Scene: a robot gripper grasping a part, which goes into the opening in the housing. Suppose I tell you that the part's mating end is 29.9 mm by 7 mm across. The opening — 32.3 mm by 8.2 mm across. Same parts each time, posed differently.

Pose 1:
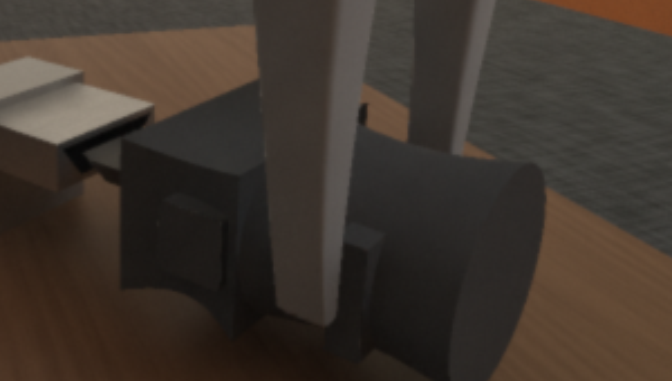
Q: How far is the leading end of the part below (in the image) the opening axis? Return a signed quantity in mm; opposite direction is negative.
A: 0.3
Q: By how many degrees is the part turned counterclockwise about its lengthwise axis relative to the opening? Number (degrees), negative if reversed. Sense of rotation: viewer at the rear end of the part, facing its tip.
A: 0
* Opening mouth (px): (108, 145)

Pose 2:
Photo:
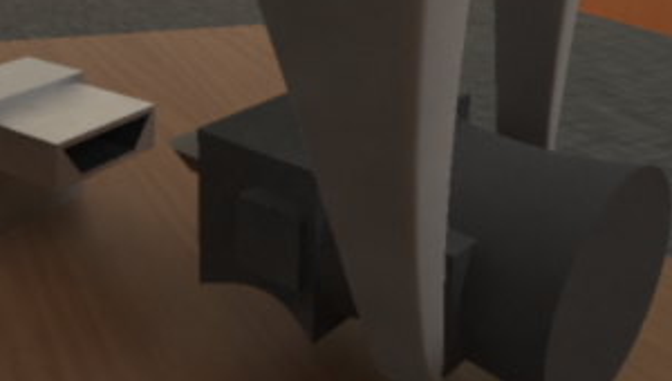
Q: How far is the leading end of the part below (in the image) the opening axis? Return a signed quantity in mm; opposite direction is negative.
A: -8.4
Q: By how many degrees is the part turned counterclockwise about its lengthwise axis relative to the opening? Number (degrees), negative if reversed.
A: 3
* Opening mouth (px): (108, 145)
